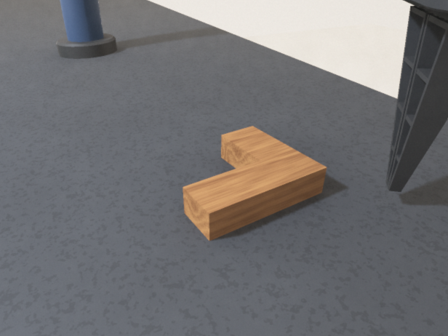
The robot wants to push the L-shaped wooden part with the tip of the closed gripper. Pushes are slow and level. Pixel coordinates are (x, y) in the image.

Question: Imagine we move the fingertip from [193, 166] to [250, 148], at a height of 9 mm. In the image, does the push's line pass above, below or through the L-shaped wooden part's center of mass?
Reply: Above it

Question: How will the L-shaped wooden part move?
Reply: It slides, and turns clockwise by about 25° (seen from above).
